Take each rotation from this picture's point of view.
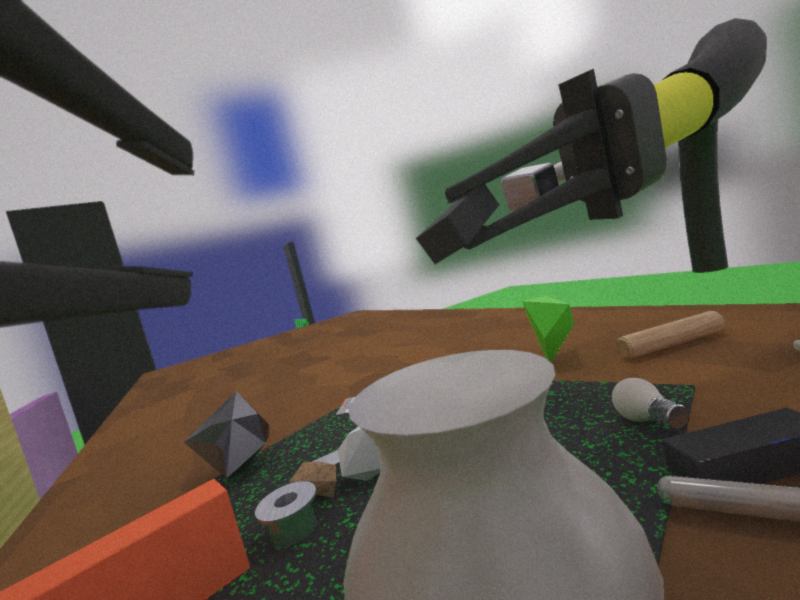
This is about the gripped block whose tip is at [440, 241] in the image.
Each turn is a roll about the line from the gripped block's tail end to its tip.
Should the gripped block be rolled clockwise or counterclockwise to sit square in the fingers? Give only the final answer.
clockwise
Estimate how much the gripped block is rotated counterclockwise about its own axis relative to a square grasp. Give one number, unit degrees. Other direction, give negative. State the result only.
17.1
